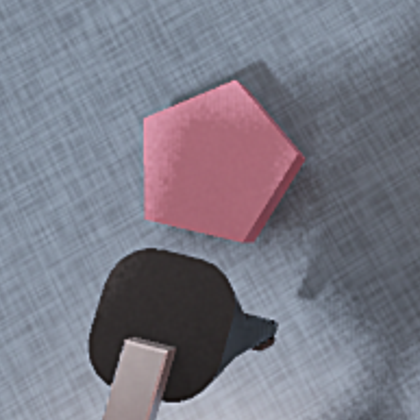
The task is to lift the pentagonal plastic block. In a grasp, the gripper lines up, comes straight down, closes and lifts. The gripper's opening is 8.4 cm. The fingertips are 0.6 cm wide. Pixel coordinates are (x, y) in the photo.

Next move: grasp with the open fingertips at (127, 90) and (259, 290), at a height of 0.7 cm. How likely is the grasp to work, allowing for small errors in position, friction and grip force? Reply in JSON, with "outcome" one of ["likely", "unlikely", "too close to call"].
{"outcome": "too close to call"}
